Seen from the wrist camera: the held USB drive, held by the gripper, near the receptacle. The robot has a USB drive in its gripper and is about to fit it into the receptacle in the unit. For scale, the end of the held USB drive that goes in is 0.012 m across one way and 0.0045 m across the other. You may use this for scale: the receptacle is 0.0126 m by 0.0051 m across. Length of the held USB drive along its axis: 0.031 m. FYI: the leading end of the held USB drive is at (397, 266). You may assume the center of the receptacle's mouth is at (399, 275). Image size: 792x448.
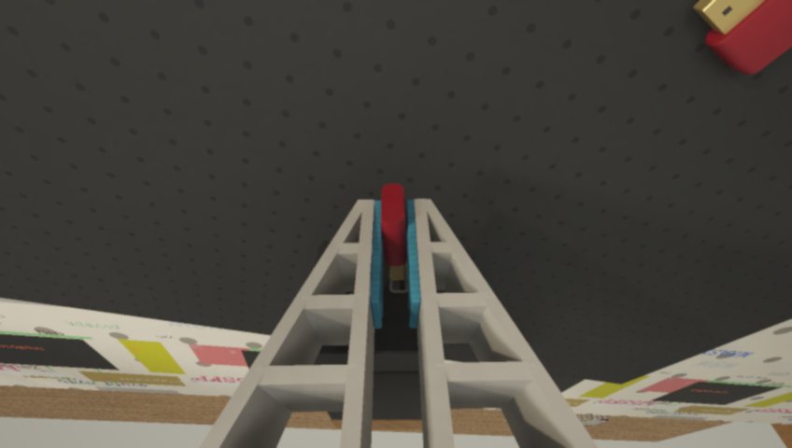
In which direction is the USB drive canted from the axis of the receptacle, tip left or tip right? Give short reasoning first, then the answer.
Tip at (397, 266)
30 mm back along its center line: (392, 205)
If it were straight, that would be at (397, 206)
The difference has a component of 4.5 px left
At about 3.4 px/mm, that's 4.5 / 3.4 = 1.3 mm
Its back end leans asin(1.3 / 30) = 2° that way, so its tip points right
Answer: Right
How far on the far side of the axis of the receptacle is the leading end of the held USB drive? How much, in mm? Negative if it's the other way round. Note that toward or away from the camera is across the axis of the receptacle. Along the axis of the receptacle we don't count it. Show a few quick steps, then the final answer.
Tip at (397, 266), receptacle at (399, 275)
Gap along the axis ≈ 4.1 mm
Pushed straight in, it lands at (397, 273)
Its miss has a component of 2.0 px away from the camera
Scale that way ≈ 2.27 px/mm
Offset = 2.0 / 2.27 = 0.9 mm
Answer: +0.9
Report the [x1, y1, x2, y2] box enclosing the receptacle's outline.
[392, 261, 406, 290]
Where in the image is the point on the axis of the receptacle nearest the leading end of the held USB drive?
(399, 268)
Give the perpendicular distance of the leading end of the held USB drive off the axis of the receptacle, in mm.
1.1
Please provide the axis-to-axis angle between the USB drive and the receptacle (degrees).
3
